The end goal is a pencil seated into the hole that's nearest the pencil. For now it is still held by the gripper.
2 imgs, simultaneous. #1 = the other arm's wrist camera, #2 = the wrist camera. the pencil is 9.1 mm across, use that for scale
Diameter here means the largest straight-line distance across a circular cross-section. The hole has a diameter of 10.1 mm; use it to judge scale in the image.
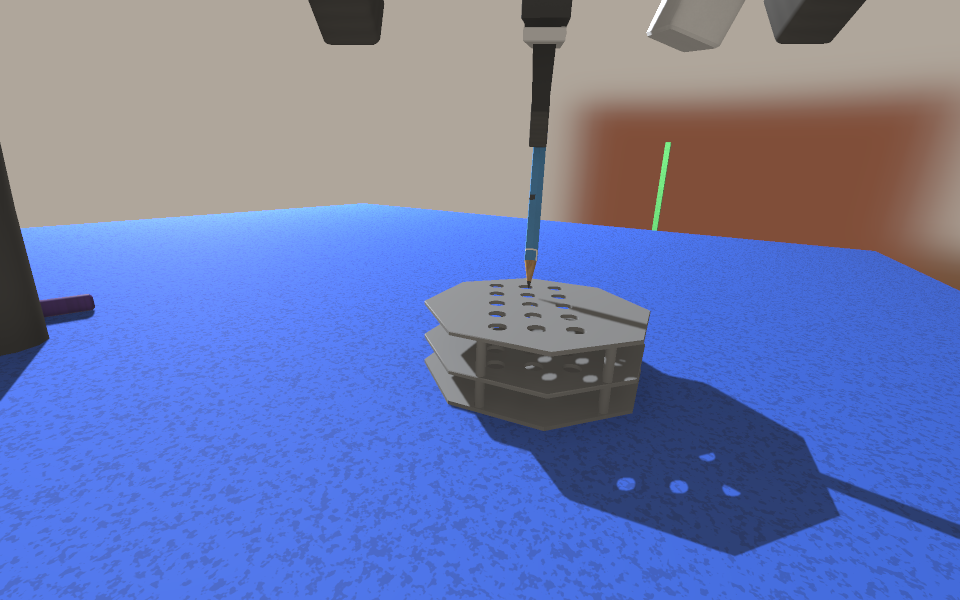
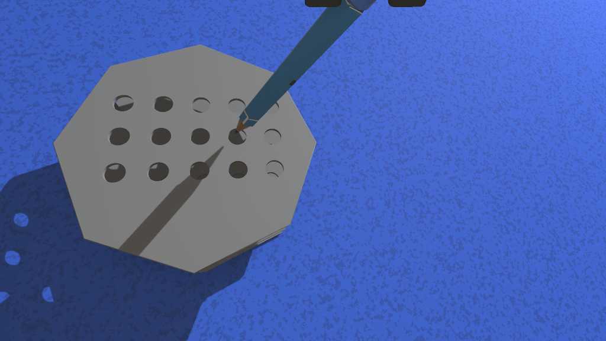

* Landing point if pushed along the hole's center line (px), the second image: (236, 136)
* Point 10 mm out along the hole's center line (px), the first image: (529, 280)
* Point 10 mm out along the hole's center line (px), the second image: (236, 128)
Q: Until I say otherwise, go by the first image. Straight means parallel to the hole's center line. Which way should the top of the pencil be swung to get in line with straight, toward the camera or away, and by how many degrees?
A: Toward the camera, 21°
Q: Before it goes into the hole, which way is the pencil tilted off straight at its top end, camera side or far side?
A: Far side
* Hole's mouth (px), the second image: (237, 136)
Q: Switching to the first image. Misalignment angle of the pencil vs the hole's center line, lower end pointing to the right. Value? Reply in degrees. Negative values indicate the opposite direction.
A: 0
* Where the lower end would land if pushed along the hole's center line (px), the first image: (528, 295)
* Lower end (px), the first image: (528, 288)
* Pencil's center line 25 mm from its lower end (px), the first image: (531, 249)
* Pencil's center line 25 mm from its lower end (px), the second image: (253, 111)
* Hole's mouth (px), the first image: (528, 295)
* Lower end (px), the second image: (235, 132)
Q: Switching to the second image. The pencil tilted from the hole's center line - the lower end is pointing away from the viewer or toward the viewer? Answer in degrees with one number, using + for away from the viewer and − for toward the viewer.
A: 3
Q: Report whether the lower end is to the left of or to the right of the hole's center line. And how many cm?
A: Left, 0.1 cm
